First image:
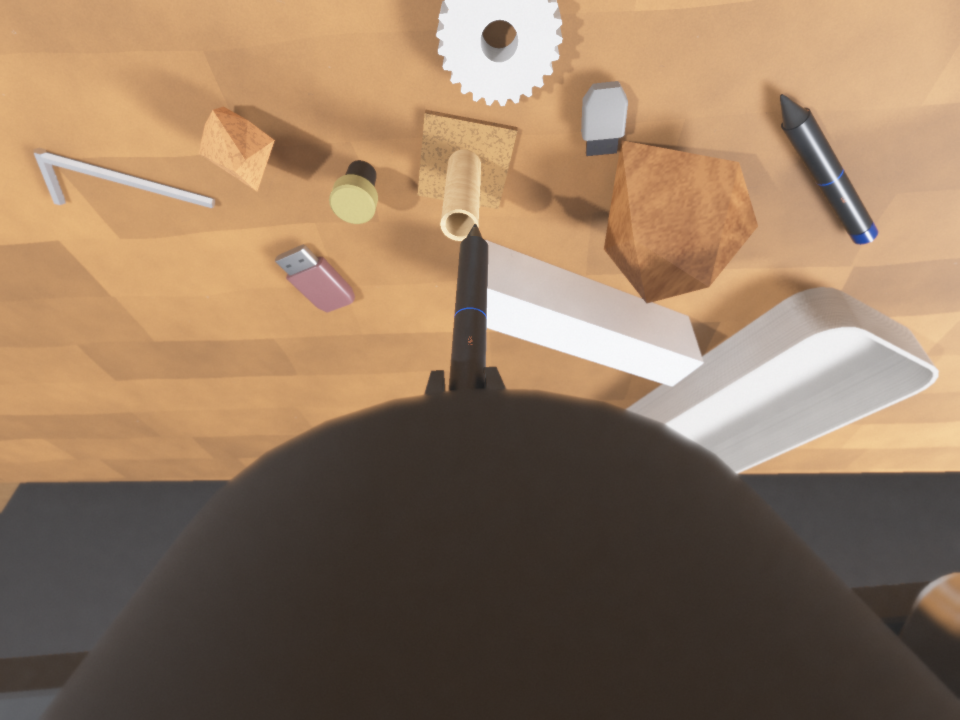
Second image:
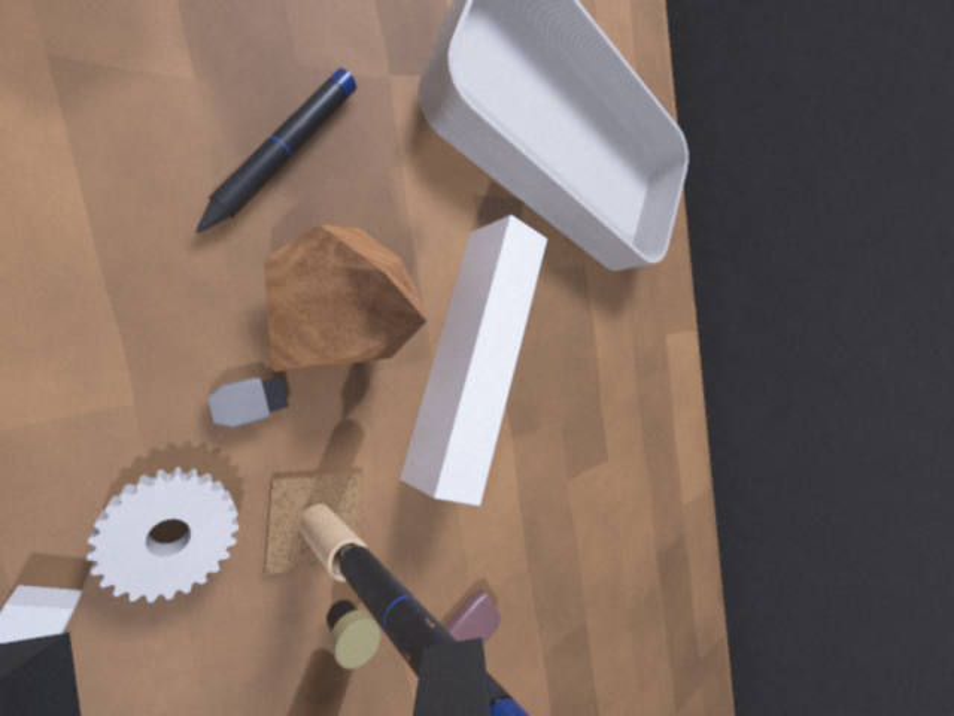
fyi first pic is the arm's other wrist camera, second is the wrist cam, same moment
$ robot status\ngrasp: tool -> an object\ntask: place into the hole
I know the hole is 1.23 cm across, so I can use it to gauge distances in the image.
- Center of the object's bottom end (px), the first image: [475, 224]
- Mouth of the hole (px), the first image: [459, 225]
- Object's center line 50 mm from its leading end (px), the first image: [470, 311]
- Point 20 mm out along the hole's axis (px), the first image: [456, 256]
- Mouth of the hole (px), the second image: [348, 559]
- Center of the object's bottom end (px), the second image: [342, 547]
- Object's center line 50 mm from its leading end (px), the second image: [397, 611]
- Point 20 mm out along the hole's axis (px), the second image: [366, 581]
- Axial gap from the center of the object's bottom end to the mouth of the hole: 2 mm
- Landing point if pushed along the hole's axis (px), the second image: [340, 544]
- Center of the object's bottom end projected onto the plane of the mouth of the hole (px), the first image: [475, 221]
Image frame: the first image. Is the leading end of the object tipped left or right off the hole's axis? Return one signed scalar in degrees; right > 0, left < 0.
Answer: 0
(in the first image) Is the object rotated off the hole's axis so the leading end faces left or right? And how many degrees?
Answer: 0°
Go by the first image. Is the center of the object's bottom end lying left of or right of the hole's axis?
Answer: Right
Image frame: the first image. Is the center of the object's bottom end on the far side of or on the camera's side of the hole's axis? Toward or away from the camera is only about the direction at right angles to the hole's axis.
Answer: Camera's side
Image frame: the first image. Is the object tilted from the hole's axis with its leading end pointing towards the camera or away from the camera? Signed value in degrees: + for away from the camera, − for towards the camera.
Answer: 0
